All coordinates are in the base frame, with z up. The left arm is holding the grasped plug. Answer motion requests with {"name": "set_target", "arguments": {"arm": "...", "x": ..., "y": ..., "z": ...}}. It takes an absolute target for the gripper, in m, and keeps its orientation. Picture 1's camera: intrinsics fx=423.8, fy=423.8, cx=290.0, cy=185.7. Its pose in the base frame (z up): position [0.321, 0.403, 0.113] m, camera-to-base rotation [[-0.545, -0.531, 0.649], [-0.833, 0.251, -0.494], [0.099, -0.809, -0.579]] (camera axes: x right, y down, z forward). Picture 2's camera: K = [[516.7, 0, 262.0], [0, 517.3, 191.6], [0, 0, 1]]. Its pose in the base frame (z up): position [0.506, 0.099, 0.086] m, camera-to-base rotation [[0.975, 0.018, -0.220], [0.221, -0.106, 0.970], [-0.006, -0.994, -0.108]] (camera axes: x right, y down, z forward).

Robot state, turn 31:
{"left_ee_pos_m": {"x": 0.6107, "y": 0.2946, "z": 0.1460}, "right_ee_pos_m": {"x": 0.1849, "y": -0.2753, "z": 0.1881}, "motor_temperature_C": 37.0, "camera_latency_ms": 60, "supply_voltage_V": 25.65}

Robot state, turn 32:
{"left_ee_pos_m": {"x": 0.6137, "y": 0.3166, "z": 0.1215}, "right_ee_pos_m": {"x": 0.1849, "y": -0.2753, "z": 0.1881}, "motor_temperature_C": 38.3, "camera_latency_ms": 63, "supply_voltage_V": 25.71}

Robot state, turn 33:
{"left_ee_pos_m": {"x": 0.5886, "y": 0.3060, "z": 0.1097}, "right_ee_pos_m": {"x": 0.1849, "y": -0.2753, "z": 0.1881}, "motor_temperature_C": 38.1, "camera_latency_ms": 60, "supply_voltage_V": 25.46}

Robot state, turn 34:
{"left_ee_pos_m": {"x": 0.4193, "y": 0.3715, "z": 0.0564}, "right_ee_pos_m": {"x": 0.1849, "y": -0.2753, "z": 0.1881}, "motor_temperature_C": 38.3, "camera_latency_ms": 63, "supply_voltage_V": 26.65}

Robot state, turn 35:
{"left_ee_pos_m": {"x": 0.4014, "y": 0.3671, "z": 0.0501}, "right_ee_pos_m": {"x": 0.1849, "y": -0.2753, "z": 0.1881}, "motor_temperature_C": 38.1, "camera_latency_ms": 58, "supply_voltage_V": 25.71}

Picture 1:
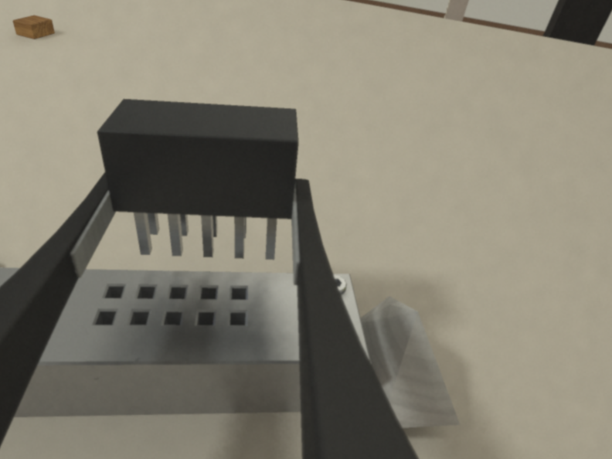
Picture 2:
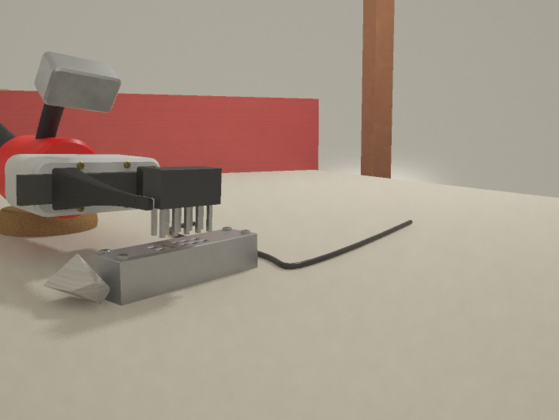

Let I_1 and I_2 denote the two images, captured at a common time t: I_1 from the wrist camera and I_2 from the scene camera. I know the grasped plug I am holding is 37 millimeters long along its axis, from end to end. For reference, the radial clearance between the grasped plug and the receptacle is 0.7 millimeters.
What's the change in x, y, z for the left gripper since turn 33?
{"x": -0.1872, "y": 0.0611, "z": -0.0596}
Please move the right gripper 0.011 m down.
{"name": "set_target", "arguments": {"arm": "right", "x": 0.1849, "y": -0.2753, "z": 0.1771}}
